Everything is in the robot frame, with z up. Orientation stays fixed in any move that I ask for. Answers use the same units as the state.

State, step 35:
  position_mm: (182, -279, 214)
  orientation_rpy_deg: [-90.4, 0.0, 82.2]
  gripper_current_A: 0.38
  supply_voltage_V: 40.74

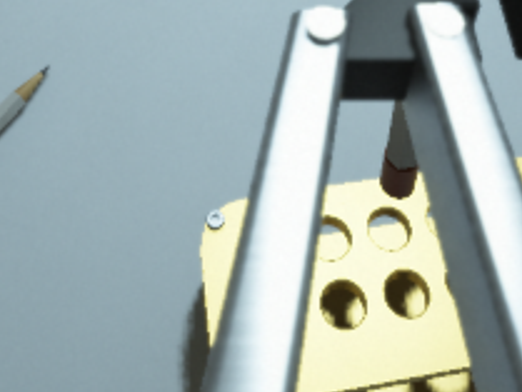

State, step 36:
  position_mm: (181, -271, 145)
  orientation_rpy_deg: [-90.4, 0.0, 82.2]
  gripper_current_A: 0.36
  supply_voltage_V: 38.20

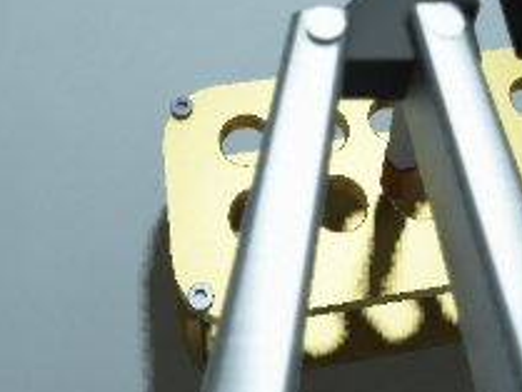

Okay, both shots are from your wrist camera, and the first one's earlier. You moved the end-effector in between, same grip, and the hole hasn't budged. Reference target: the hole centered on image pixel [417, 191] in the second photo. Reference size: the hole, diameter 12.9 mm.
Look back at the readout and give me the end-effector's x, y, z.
(181, -271, 145)
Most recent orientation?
[-90.4, 0.0, 82.2]
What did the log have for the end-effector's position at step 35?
(182, -279, 214)
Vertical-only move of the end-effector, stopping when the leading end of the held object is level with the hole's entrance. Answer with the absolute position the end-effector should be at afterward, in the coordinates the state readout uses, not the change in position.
(181, -271, 140)
